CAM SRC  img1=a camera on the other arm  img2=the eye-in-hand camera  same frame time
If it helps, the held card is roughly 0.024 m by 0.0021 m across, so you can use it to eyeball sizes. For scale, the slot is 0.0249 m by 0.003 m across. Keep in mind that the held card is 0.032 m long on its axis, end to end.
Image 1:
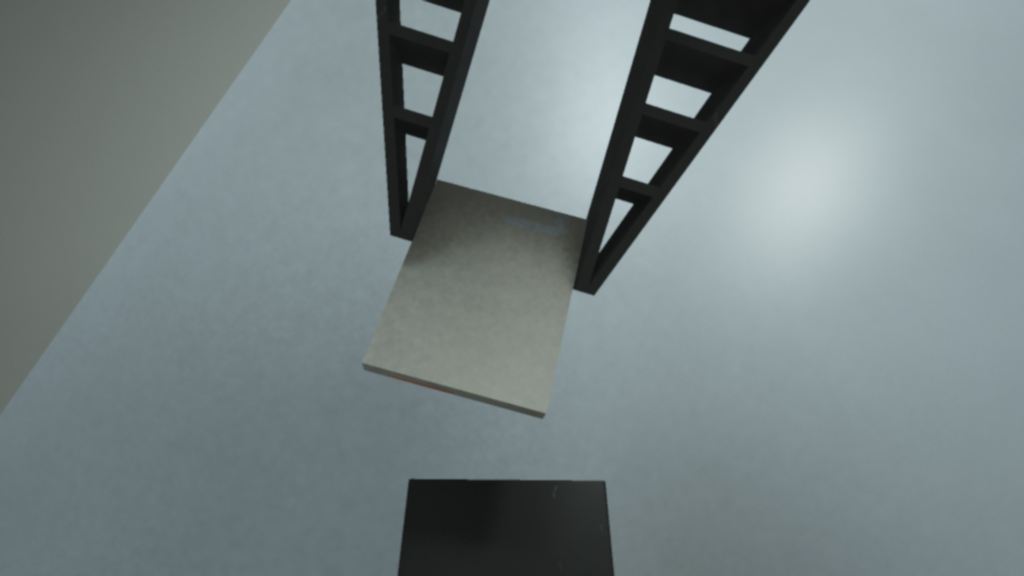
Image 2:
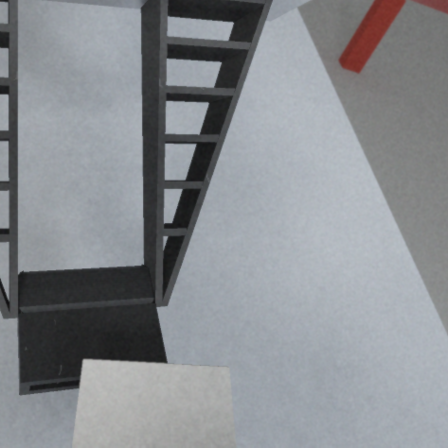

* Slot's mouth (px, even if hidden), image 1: (507, 487)
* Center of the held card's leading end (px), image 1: (453, 392)
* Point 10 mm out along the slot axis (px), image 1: (507, 423)
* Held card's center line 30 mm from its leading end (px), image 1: (508, 212)
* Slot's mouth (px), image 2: (95, 380)
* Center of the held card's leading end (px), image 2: (156, 365)
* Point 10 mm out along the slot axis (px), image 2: (101, 435)
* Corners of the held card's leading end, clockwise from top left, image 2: (83, 358), (229, 365), (227, 372), (83, 364)
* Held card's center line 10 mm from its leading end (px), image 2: (155, 427)
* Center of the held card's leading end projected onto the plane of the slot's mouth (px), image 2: (150, 333)
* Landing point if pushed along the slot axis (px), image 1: (449, 433)

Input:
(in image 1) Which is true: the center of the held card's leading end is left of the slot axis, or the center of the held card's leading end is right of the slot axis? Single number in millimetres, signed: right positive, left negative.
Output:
-7.9

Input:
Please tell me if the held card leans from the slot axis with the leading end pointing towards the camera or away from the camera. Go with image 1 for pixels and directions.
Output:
Away

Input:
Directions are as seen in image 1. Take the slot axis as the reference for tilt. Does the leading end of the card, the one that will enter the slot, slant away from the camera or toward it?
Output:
away

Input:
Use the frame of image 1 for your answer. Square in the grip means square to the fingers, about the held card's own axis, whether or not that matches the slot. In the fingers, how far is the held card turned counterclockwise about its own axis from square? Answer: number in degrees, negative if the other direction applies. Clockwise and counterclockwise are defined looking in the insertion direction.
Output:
-4

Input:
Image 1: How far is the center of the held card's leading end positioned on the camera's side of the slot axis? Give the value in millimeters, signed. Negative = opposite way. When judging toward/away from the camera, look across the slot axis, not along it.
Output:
19.6

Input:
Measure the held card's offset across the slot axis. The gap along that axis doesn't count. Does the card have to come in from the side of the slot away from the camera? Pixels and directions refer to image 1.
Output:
No

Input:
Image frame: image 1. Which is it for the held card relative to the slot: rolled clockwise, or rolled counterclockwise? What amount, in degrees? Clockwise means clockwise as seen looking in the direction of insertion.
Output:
Counterclockwise, 7°

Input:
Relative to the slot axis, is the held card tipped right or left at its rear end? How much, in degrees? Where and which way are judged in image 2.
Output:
Left, 12°

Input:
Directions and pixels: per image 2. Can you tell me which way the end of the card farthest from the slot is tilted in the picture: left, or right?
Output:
Left
